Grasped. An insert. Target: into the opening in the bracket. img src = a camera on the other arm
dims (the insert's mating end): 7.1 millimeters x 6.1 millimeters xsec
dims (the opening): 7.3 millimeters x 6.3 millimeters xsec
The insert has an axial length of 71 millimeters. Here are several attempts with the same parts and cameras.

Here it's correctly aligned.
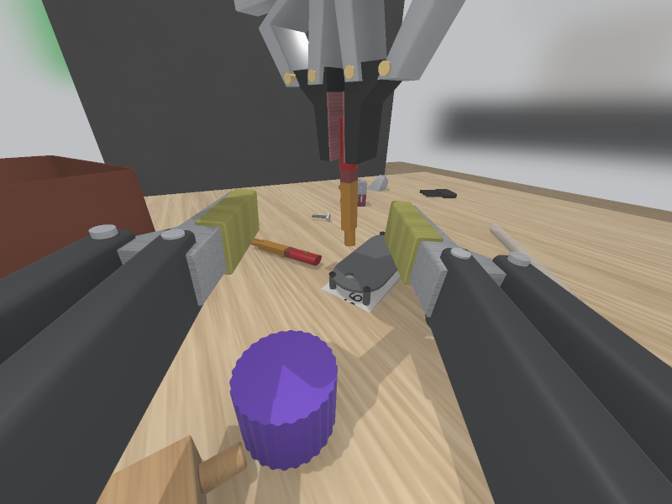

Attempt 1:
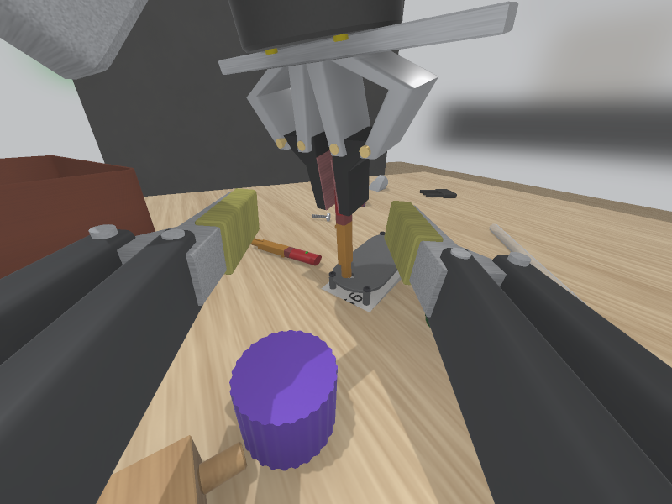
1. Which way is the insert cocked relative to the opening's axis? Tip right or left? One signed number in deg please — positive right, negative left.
1.0
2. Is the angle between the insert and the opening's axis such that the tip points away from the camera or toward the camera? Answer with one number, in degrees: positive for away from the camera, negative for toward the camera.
0.2
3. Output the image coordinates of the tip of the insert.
x=345, y=275
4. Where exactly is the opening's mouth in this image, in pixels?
x=349, y=275
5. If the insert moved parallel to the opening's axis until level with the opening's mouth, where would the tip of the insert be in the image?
x=345, y=276

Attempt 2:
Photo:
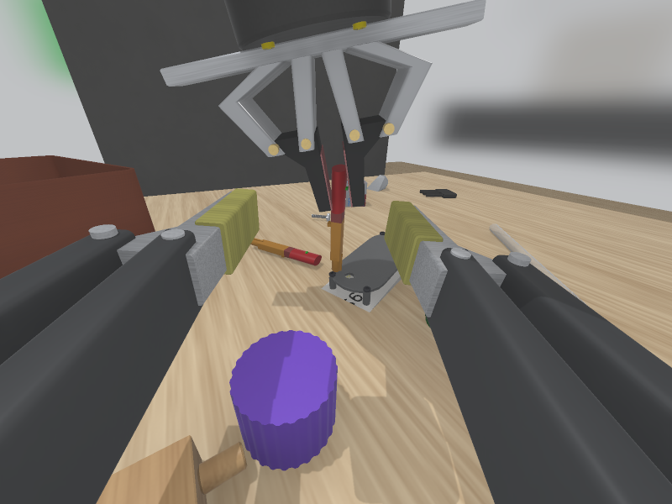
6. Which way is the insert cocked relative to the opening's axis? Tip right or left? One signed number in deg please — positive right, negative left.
-3.4
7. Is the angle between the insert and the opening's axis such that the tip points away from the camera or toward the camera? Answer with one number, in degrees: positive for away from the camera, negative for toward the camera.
5.8
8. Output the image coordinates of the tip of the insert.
x=335, y=269
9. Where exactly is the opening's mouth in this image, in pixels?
x=349, y=275
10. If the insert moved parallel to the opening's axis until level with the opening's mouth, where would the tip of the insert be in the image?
x=336, y=271

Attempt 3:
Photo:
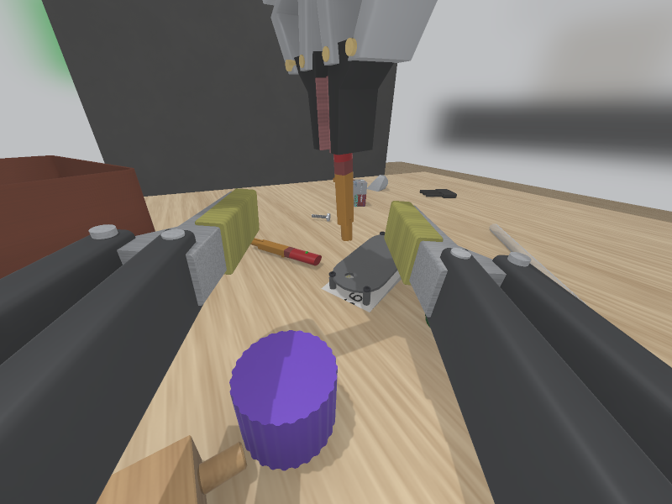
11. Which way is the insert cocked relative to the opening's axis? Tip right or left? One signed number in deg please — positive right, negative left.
1.4
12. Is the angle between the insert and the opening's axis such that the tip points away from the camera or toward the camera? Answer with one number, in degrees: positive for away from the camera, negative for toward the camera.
1.8
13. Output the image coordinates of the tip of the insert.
x=346, y=238
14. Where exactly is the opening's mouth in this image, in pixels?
x=349, y=275
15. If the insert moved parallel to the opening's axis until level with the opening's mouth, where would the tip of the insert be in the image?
x=346, y=277

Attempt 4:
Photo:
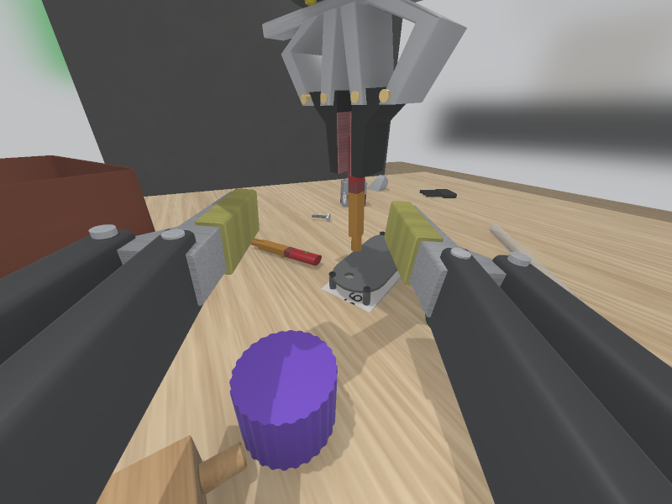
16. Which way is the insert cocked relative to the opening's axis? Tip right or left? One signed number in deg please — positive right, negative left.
0.0
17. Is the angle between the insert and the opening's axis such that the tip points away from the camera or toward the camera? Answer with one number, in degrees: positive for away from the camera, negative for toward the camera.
0.0
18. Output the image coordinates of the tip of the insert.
x=355, y=249
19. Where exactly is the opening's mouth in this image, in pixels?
x=349, y=275
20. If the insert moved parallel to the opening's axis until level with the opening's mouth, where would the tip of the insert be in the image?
x=355, y=269

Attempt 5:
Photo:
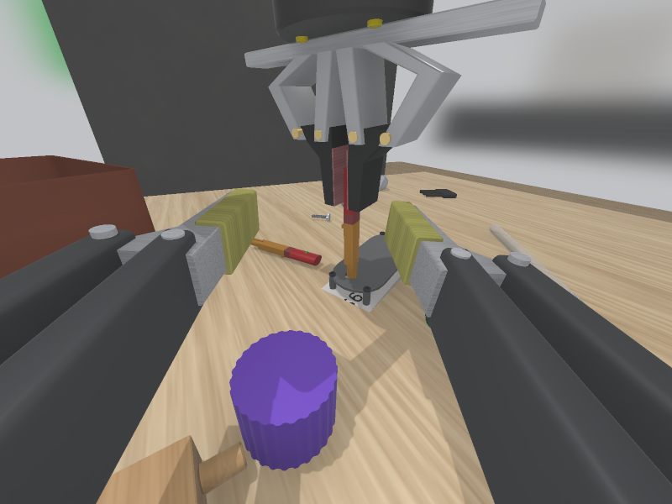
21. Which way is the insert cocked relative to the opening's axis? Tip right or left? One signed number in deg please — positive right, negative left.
0.0
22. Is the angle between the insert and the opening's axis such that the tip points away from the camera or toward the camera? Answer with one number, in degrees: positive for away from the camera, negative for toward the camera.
0.0
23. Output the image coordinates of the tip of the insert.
x=351, y=275
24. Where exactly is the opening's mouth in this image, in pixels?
x=349, y=275
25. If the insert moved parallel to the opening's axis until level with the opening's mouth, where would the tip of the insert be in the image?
x=351, y=278

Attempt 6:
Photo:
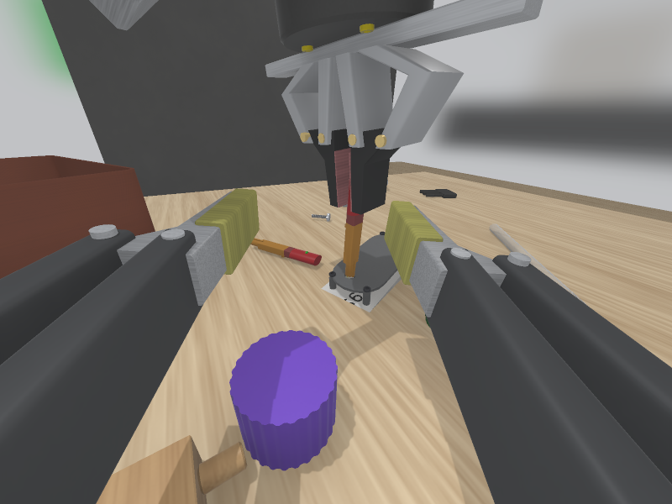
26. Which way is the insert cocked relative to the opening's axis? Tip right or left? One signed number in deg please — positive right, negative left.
-4.4
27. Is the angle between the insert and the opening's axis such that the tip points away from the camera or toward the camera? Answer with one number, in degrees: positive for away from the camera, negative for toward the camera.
2.6
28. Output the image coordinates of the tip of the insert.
x=349, y=274
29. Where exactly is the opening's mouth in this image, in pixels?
x=349, y=275
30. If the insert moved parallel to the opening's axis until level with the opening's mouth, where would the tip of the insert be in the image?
x=349, y=275

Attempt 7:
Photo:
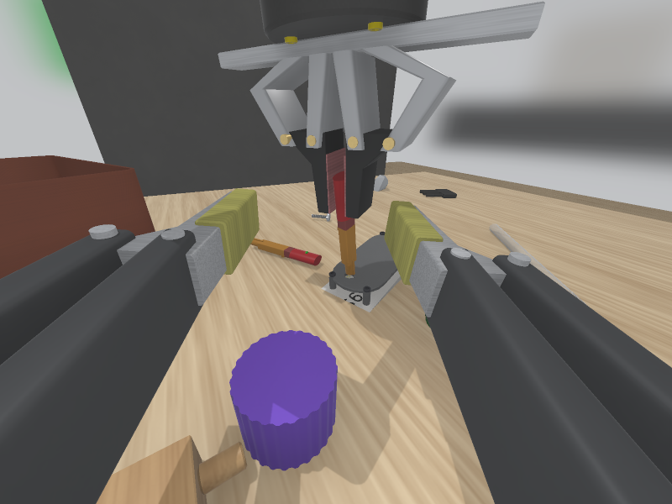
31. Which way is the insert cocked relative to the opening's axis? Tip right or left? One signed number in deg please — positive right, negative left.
2.8
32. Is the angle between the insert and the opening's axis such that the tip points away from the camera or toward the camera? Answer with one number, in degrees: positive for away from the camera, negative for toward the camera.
11.2
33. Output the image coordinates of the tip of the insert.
x=349, y=272
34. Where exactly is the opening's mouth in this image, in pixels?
x=349, y=275
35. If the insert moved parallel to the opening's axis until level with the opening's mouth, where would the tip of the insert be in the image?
x=349, y=274
